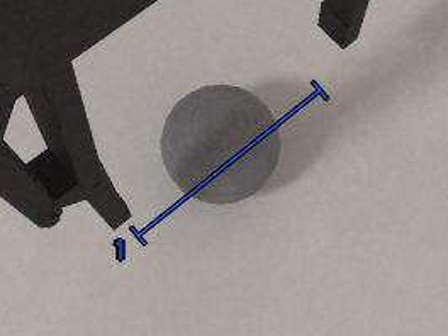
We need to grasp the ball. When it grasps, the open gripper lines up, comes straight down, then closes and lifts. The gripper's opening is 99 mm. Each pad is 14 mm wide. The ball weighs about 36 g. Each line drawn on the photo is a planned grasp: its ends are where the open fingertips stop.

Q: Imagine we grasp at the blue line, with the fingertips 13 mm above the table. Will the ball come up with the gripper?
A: Yes.
